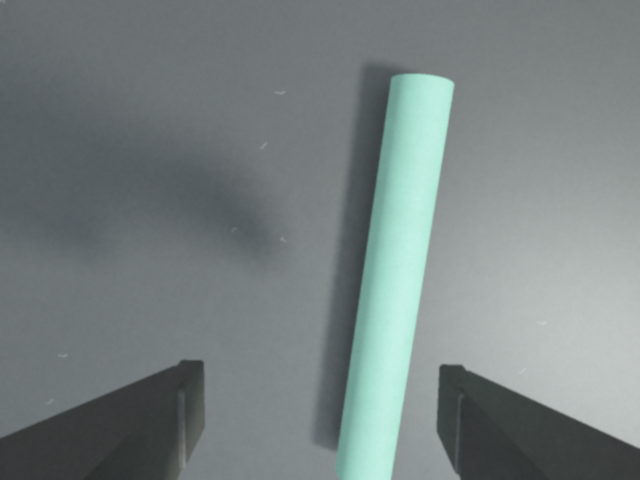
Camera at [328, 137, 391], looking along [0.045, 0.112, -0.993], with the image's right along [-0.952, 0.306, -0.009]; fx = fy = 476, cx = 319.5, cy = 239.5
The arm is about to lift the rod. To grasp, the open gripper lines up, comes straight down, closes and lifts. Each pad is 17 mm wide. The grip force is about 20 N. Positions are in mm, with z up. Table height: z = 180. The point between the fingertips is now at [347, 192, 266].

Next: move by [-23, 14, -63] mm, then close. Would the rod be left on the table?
Yes.

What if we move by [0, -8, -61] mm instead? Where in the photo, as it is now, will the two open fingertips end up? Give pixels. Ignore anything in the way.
[236, 309] and [395, 311]

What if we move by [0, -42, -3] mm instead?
[156, 248] and [391, 251]
